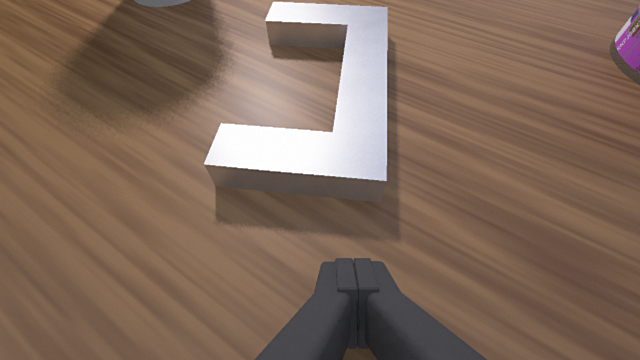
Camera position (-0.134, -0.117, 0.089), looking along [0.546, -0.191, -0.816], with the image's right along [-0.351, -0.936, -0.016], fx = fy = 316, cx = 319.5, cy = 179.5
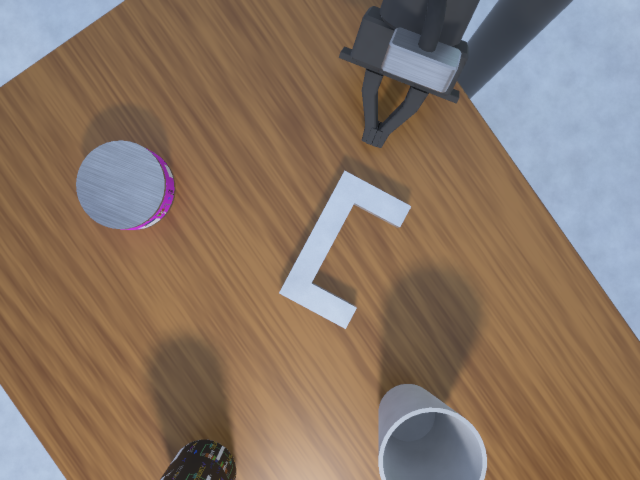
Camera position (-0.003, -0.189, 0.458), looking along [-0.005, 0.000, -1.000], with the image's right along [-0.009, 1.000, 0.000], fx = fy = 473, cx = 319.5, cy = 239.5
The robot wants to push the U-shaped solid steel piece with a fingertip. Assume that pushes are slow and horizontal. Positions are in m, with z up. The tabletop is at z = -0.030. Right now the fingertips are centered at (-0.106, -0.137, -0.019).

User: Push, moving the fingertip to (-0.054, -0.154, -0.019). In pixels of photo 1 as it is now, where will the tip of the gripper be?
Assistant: (340, 159)

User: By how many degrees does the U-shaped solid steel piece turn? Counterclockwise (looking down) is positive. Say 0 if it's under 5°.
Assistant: 0
